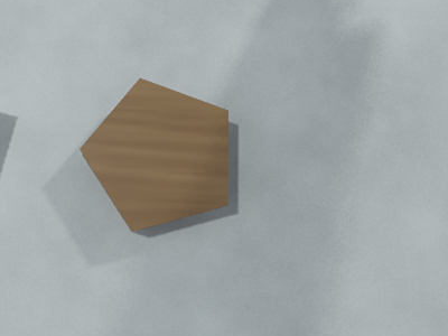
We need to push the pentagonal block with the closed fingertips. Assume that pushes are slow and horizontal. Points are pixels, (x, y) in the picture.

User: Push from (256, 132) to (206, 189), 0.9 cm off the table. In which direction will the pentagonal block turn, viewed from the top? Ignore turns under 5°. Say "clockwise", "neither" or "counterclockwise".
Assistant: clockwise
